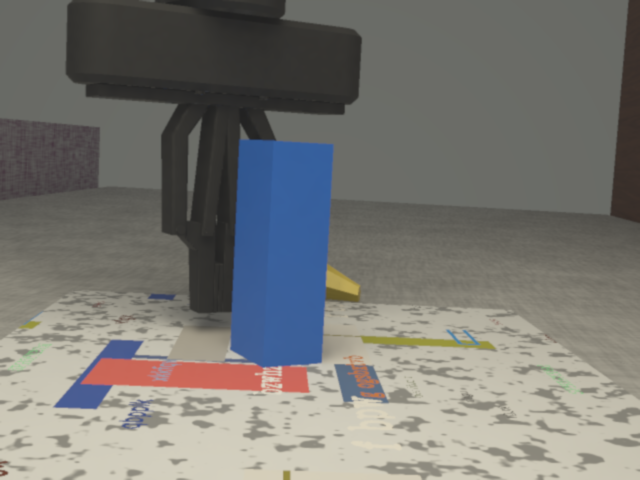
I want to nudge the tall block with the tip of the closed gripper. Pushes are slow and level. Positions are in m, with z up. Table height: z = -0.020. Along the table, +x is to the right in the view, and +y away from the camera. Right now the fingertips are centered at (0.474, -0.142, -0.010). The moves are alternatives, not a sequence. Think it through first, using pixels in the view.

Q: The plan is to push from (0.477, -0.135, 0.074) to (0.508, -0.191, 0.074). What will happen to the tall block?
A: Center of mass: (280, 250)
Path: (226, 148) to (282, 151)
The push is 0.094 m up, and the edge of the base is 0.018 m past the center of mass.
Tipping takes table friction over about 0.2, and most tables have more.
Answer: It starts to tip over.

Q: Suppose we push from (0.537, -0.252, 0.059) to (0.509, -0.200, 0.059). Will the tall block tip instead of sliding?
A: Center of mass: (280, 250)
Path: (349, 193) to (281, 184)
The push is 0.079 m up, and the edge of the base is 0.018 m past the center of mass.
Tipping takes table friction over about 0.2, and most tables have more.
Answer: Yes
